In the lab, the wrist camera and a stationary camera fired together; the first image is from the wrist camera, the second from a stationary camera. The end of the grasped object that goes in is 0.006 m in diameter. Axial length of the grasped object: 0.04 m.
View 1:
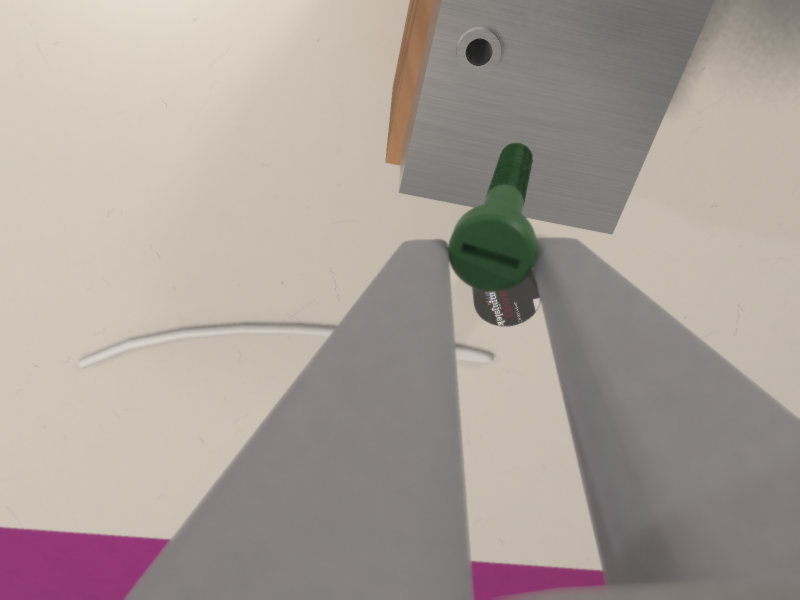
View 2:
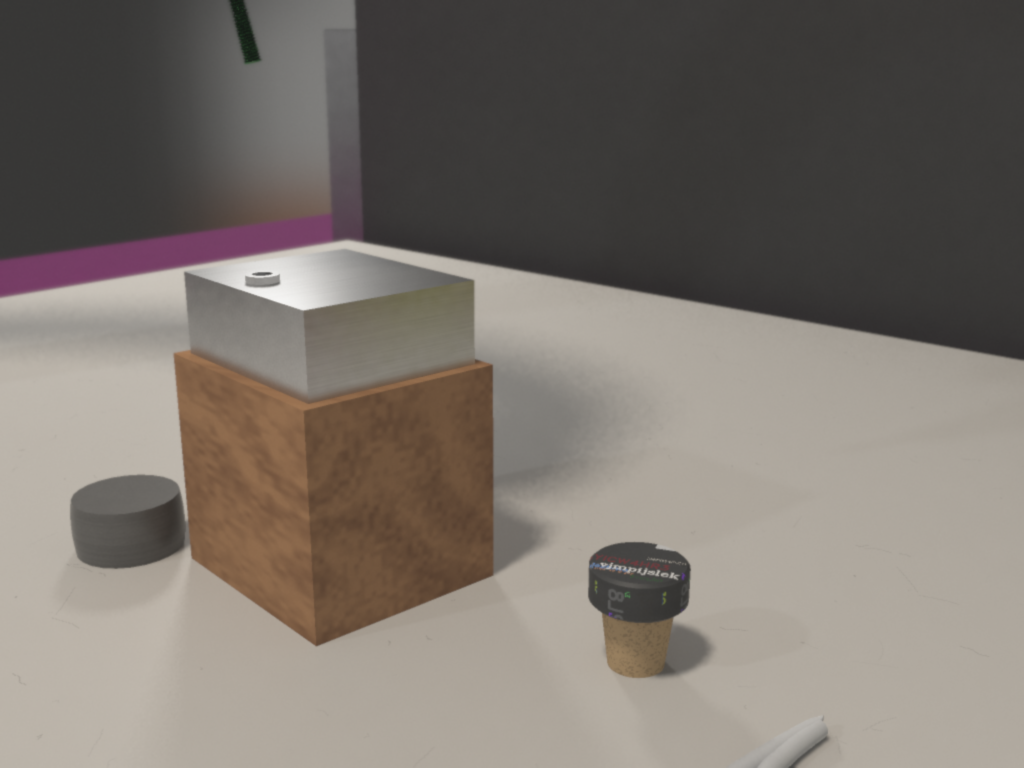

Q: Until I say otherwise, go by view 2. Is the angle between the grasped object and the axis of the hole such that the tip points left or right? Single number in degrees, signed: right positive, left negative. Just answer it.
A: +12

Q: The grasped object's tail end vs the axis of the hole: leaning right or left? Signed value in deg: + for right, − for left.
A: -12

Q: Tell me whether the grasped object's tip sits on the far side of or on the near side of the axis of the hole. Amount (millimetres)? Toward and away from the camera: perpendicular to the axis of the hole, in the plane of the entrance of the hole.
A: far side, 1.4 mm

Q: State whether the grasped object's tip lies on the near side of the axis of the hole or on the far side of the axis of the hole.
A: far side

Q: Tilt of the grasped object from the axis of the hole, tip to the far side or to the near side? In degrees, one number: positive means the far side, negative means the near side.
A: +4
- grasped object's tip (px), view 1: (516, 158)
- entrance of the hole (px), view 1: (479, 52)
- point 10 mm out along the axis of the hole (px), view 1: (481, 63)
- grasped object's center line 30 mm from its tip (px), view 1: (498, 225)
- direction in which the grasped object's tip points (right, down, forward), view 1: [0.22, -0.50, 0.84]
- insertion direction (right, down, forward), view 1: [0.02, -0.58, 0.82]
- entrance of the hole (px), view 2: (262, 273)
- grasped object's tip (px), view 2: (253, 62)
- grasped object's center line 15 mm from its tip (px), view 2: (240, 13)
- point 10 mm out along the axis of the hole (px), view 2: (260, 244)
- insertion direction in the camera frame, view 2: [0.00, 0.96, 0.29]
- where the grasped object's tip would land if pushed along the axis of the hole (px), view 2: (266, 272)
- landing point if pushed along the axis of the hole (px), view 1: (486, 51)
